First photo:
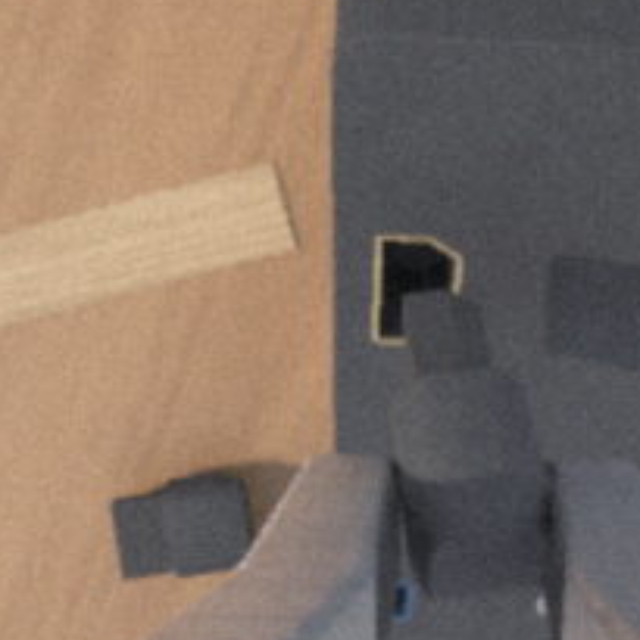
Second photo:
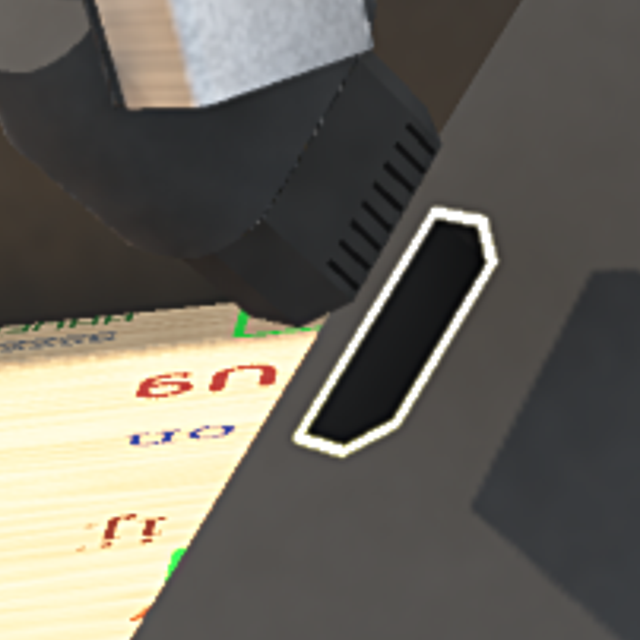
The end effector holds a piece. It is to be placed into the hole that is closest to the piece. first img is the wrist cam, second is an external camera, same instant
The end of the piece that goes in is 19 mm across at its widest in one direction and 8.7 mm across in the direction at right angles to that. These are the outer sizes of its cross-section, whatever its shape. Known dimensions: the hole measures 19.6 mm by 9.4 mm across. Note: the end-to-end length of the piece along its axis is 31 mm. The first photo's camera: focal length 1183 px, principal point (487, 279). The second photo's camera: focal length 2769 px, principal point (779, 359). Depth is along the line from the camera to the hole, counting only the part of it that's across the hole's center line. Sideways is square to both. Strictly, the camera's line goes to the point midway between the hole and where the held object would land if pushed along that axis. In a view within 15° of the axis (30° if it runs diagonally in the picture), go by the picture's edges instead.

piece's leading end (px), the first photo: (441, 341)
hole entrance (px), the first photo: (416, 293)
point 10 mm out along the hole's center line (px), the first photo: (415, 356)
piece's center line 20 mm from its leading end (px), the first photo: (469, 486)
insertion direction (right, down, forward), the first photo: [-0.03, -0.76, 0.65]
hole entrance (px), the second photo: (405, 333)
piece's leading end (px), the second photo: (357, 216)
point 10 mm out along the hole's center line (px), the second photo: (313, 259)
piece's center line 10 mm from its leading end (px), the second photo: (273, 136)
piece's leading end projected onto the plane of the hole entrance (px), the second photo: (454, 295)
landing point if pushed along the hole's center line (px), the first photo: (441, 274)

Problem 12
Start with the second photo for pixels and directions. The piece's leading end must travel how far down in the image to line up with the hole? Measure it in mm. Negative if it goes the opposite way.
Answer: 4.4

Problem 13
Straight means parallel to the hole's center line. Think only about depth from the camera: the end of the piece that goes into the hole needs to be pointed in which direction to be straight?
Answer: Toward the camera

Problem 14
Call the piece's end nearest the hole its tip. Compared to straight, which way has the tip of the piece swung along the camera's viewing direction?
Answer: Away from the camera

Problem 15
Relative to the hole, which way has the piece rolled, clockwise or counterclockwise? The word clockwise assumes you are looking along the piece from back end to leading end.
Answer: counterclockwise

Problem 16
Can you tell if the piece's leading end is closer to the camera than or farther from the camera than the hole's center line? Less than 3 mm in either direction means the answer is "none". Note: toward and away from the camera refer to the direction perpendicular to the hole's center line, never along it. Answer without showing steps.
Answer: none

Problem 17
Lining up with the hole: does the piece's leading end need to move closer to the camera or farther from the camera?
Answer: farther

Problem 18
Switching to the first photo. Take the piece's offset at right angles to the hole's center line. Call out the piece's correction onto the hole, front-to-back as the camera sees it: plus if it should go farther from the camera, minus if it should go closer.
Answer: +3.6 mm

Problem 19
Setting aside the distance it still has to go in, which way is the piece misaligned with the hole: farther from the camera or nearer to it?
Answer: Nearer
